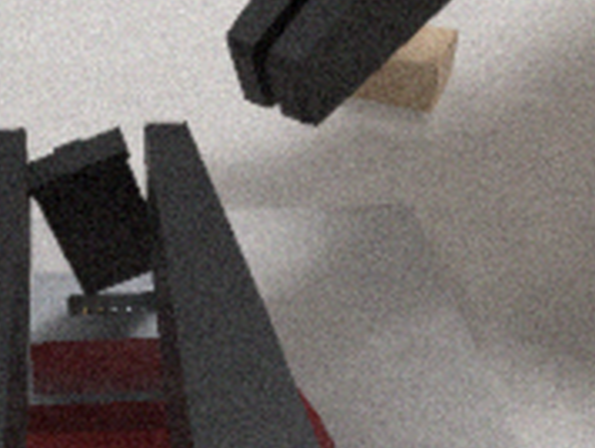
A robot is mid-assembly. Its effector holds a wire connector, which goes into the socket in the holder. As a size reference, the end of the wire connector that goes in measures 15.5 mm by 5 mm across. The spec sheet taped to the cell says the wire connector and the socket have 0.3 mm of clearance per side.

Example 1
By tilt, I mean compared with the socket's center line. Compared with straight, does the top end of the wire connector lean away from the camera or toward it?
toward

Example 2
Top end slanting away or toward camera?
toward

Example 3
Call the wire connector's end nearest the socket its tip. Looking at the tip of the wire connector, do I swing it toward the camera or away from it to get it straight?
Toward

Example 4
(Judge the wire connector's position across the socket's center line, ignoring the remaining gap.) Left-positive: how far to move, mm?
1.9 mm

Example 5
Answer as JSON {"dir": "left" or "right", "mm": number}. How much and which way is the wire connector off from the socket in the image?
{"dir": "right", "mm": 1.9}

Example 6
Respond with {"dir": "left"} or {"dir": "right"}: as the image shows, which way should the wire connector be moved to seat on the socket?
{"dir": "left"}

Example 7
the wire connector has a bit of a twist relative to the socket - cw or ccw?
ccw

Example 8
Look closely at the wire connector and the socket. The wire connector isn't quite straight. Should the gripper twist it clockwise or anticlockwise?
clockwise

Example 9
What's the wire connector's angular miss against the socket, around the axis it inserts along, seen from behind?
10 degrees counterclockwise

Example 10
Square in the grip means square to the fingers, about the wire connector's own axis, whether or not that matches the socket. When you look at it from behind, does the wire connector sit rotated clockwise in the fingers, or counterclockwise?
counterclockwise

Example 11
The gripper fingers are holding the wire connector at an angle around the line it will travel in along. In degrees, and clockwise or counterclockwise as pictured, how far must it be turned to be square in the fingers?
12 degrees, clockwise

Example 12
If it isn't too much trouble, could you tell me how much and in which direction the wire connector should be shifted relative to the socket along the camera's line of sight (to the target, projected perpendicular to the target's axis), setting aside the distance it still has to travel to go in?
1.4 mm toward the camera

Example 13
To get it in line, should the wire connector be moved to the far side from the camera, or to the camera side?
To the camera side, 1.4 mm.

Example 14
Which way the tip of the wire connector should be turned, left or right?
It should be turned to the left.
